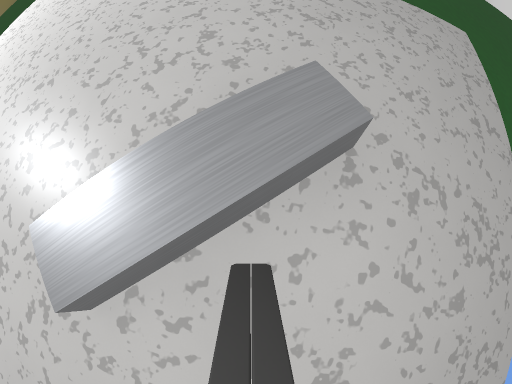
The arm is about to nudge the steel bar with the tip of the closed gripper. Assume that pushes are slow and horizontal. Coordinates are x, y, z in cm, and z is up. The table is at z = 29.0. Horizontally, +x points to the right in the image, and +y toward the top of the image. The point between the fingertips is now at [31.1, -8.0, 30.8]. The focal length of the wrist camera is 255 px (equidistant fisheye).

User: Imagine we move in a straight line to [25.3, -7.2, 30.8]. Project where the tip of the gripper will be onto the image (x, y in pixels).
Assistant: [100, 235]

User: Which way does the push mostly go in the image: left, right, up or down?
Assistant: left

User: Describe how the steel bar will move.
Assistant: It slides, and turns clockwise by about 15° (seen from above).

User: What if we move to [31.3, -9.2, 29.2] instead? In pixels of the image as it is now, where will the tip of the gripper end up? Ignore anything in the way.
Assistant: [258, 298]

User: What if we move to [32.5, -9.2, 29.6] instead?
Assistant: [289, 298]
